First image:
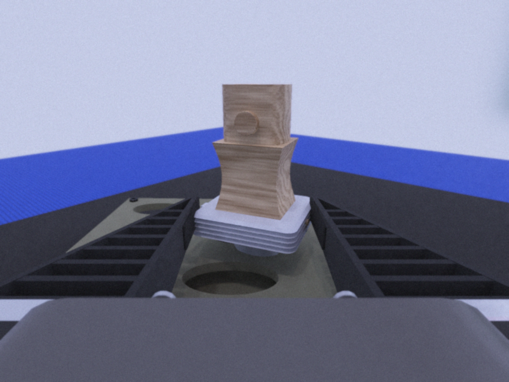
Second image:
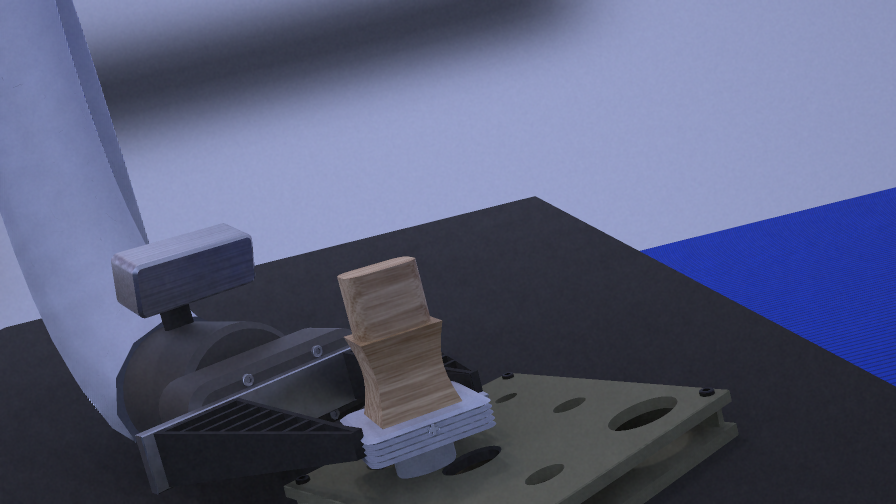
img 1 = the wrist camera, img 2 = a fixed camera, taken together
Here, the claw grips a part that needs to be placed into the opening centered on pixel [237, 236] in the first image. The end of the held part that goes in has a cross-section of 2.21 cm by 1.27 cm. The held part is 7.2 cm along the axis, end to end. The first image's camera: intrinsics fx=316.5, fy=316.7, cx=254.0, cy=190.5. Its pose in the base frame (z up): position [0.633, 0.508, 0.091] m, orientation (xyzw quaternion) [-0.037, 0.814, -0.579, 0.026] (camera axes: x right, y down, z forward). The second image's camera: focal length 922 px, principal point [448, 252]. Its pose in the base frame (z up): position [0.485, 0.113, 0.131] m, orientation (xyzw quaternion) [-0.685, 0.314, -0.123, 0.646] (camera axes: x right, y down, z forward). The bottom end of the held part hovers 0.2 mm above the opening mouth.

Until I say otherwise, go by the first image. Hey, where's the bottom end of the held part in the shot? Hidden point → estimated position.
[256, 248]

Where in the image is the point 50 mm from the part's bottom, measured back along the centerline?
[257, 141]

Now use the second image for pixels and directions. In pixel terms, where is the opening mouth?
[472, 460]

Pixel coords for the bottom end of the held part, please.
[427, 466]

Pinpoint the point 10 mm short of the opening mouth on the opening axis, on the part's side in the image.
[465, 433]

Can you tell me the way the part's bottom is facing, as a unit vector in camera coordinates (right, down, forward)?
[0.24, 0.96, 0.13]

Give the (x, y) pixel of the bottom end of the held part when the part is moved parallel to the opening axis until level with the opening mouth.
[427, 467]

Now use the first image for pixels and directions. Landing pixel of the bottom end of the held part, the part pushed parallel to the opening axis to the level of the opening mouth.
[256, 249]

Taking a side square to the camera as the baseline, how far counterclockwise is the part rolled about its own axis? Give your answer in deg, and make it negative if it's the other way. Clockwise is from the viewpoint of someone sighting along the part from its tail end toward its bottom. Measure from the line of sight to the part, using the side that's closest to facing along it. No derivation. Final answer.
-21

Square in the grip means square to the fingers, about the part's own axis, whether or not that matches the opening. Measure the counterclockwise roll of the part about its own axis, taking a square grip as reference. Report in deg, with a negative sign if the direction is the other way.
-22

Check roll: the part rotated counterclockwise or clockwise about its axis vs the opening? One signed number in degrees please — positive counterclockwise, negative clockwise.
-20

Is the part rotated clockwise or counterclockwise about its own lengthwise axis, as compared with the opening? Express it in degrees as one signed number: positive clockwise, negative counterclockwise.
+20

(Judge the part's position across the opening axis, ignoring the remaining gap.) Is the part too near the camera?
Yes

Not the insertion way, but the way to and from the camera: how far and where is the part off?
13 mm too close to the camera
